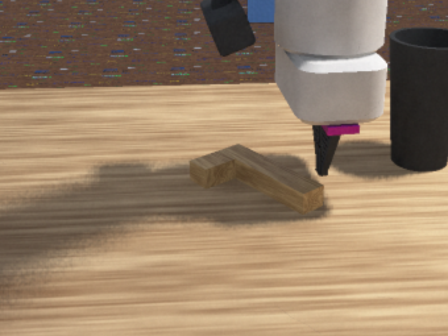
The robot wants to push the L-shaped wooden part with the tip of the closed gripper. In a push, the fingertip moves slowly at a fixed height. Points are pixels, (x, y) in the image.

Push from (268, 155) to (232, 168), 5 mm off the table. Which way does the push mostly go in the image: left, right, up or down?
left

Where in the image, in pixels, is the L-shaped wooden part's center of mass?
(255, 175)

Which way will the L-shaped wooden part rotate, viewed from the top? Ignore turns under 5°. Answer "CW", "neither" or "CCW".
CCW
